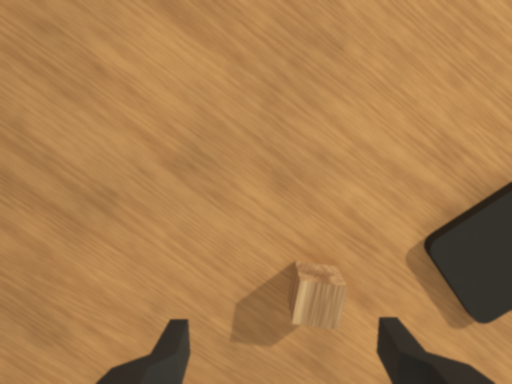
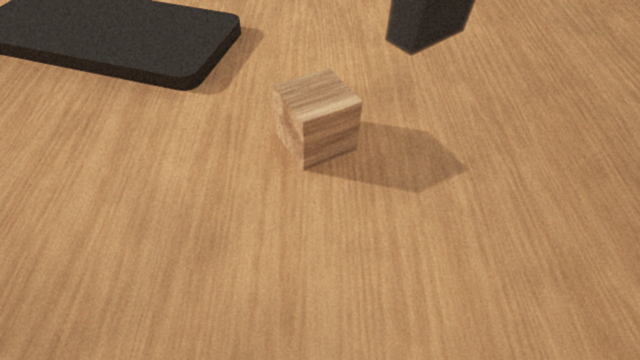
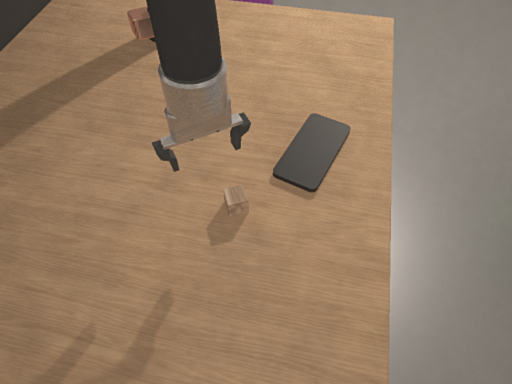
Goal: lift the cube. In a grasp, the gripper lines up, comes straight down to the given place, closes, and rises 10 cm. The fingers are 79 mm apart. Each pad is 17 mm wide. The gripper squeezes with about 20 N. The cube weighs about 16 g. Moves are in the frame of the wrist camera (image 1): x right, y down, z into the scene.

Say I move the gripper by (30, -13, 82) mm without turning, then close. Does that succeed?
No.

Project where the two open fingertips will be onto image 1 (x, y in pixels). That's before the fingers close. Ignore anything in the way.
(258, 264) and (379, 263)

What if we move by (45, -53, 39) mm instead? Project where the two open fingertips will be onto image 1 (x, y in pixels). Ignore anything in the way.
(288, 206) and (437, 204)

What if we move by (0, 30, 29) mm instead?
(200, 372) and (357, 370)

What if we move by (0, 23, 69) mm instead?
(210, 328) and (338, 327)

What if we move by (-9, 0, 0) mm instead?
(167, 336) and (354, 334)
